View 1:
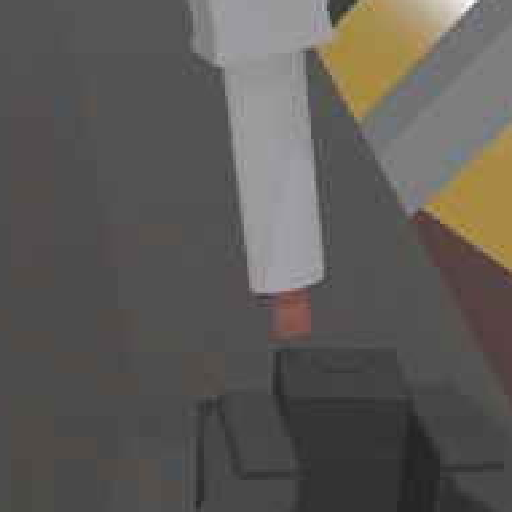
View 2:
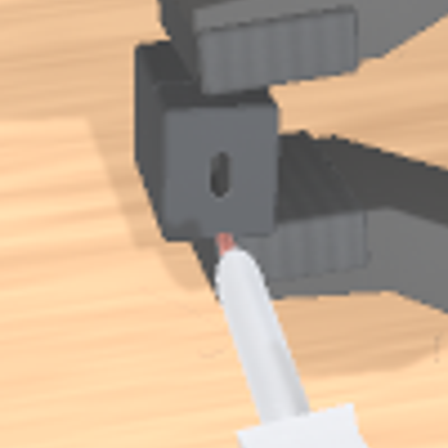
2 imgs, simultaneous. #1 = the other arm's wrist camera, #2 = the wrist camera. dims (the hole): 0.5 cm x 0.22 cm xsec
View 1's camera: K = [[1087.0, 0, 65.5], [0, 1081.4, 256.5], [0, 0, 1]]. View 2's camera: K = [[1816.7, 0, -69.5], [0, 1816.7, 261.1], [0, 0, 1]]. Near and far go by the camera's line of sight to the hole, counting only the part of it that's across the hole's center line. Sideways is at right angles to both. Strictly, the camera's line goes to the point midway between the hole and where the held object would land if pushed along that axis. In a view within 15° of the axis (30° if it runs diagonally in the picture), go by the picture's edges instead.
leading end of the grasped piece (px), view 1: (293, 332)
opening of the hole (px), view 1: (340, 369)
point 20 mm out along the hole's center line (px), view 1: (352, 221)
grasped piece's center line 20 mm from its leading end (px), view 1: (276, 183)
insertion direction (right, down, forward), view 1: [0.03, 0.92, 0.39]
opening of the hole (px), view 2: (221, 175)
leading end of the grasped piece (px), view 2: (226, 248)
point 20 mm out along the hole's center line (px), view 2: (257, 254)
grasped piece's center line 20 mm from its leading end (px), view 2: (266, 361)
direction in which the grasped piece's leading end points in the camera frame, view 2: [-0.06, -0.55, 0.83]
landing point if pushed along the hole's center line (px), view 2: (218, 228)
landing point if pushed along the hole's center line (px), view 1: (290, 368)
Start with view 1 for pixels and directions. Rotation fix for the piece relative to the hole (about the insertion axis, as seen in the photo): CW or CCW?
CW
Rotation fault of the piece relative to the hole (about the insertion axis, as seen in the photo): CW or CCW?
CCW
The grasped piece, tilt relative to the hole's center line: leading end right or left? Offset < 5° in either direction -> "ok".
right
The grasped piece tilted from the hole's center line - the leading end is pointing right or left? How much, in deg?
right, 8.4°
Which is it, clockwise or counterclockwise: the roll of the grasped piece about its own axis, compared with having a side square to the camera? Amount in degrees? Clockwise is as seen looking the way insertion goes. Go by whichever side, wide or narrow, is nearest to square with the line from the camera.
Unclear from this view: somewhere between 9.0° counterclockwise and 44.0° counterclockwise. I'd look again from closer, or from another side.
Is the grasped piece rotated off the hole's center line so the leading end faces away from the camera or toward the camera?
away
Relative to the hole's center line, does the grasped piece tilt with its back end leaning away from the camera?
no
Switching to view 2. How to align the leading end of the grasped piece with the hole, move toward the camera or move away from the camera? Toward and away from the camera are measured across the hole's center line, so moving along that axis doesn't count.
toward
